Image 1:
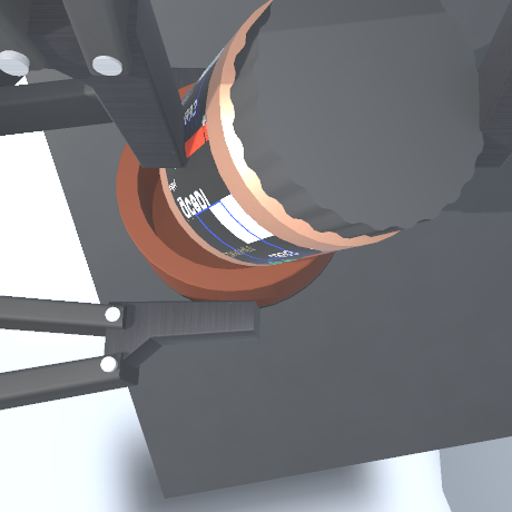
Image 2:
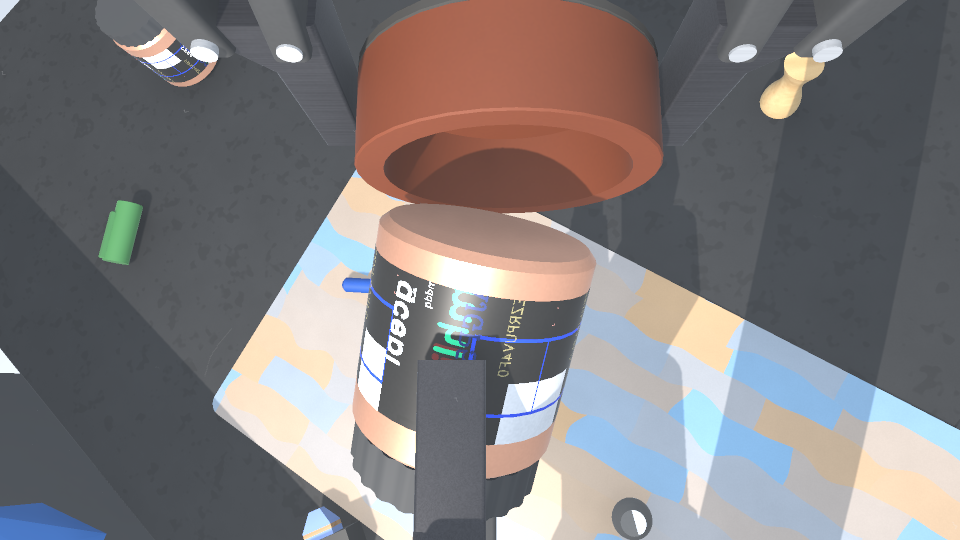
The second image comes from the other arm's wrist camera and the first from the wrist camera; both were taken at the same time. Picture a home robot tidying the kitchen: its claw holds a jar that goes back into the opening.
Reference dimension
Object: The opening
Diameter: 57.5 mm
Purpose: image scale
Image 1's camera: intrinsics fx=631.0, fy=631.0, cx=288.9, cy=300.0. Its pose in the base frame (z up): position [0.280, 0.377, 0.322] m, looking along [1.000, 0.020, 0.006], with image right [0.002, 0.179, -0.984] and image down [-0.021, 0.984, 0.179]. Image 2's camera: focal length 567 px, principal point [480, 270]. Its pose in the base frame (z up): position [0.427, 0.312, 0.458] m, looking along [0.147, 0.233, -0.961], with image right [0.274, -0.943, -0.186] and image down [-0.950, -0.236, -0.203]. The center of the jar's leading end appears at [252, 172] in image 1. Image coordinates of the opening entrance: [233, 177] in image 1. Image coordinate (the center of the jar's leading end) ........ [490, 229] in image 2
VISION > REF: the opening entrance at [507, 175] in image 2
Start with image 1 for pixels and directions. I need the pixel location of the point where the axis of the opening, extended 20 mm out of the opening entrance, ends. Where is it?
[226, 144]
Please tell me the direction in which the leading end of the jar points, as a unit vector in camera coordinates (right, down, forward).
[-0.42, 0.03, 0.91]
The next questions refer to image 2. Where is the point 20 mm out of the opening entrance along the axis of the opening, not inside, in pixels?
[507, 258]
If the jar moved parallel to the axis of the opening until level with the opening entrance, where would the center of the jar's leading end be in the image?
[490, 183]
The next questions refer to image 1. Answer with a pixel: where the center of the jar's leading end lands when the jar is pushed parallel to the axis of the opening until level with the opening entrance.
[254, 189]
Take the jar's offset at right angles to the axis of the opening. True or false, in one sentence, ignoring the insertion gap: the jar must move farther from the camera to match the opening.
True, it must move farther from the camera.
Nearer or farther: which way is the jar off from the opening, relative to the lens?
Nearer
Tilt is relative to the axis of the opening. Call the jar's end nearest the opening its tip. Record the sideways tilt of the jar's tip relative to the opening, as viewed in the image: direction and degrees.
Left, 22°
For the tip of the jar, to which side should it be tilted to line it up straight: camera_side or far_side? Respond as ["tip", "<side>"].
["tip", "camera_side"]
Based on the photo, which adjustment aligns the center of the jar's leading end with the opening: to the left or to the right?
Left
